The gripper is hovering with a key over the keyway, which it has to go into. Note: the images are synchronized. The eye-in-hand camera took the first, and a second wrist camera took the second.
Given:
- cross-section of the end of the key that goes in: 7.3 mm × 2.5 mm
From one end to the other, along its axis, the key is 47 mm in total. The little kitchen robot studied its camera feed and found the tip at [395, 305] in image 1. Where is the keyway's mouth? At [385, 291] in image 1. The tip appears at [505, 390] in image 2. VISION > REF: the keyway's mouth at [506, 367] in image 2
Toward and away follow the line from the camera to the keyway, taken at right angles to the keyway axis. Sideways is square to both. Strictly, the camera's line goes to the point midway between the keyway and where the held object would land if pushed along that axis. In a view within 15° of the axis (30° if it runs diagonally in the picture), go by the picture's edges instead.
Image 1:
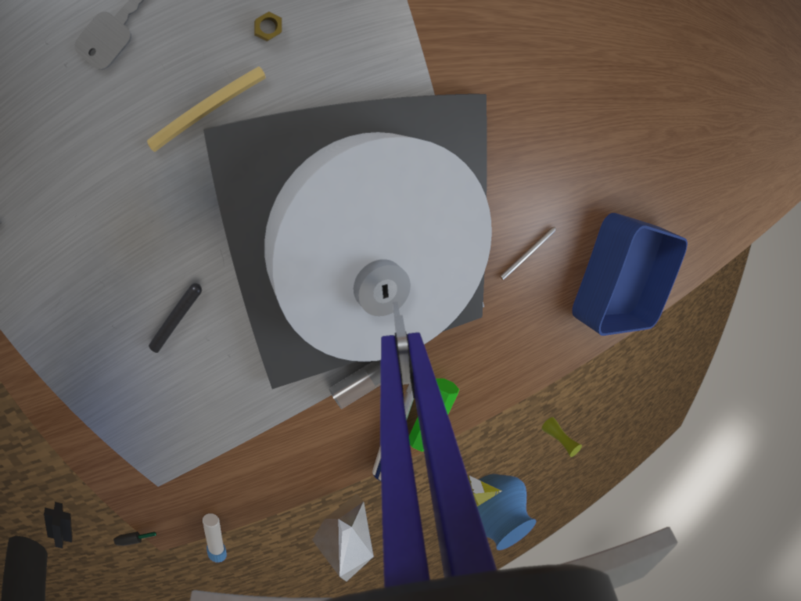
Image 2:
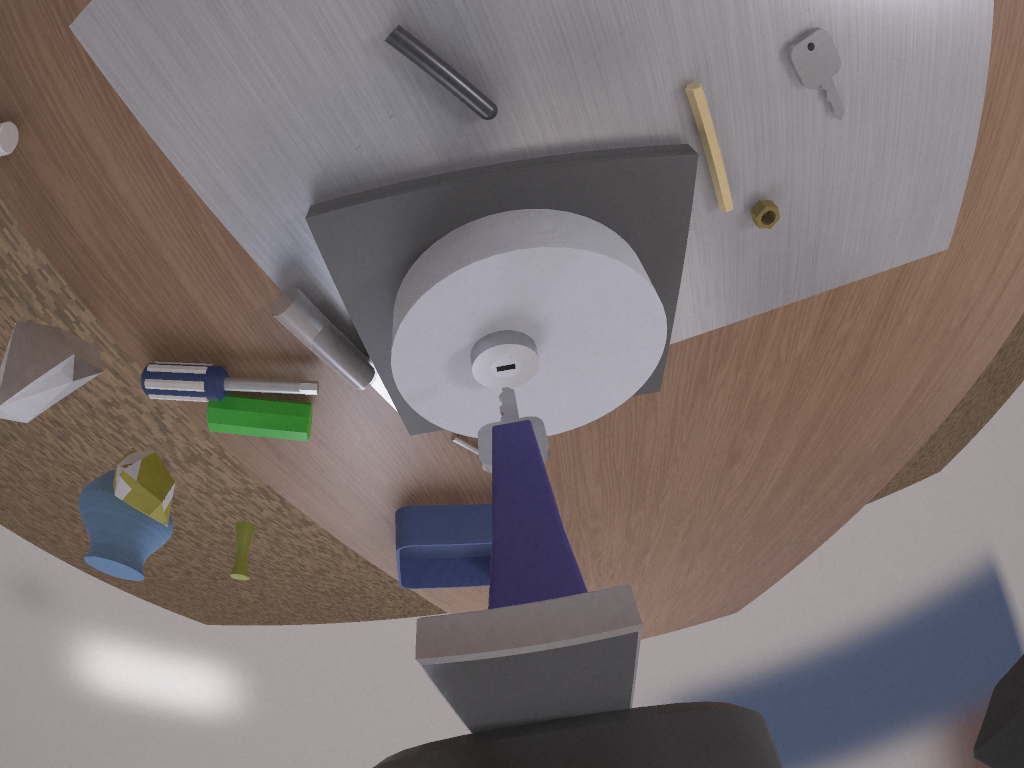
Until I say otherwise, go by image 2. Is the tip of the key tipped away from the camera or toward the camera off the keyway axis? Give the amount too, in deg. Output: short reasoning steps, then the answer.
If it were straight, the key would be seen about 52° from end-on
It's seen about 31° from end-on
Its tail end leans 52 - 31 = 21° toward the camera, so its tip points away from the camera
Answer: away, 21°
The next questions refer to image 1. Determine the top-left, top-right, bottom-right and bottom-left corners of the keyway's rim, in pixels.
[381, 285], [387, 283], [388, 297], [383, 299]
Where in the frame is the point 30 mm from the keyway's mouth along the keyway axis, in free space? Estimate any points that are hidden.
[412, 319]
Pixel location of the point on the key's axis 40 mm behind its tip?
[403, 356]
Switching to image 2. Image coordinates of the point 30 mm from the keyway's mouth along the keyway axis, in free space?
[515, 426]
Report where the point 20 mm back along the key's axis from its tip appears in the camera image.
[509, 417]
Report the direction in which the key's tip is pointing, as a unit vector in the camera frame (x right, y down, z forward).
[-0.09, -0.51, 0.86]
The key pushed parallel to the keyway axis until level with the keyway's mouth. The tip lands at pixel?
[501, 368]
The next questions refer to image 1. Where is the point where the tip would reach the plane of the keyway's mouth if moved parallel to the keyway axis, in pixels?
[385, 294]
